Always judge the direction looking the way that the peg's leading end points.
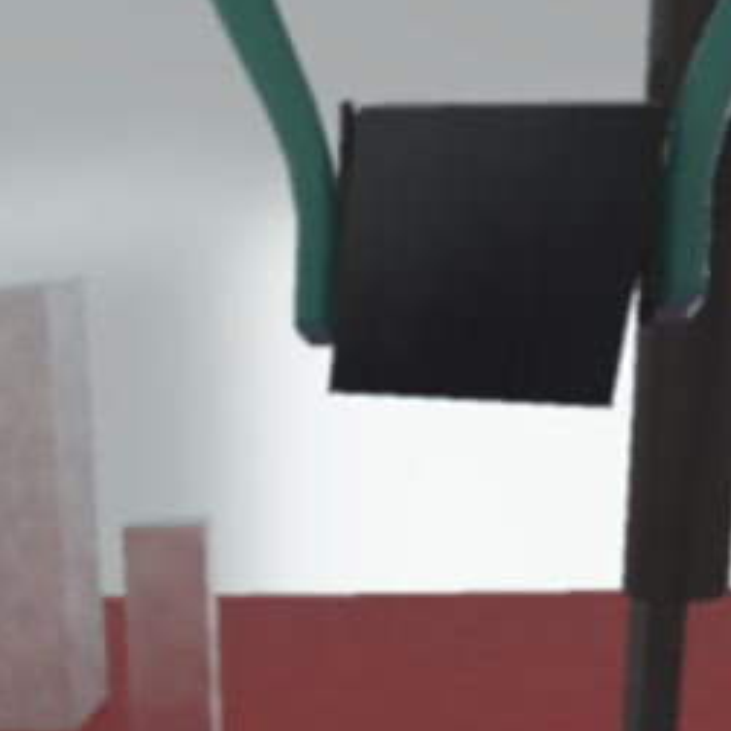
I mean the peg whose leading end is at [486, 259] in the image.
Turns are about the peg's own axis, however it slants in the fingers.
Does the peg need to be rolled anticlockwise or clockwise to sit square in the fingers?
clockwise

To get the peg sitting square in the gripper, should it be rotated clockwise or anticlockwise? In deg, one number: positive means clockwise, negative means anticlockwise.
+6.9
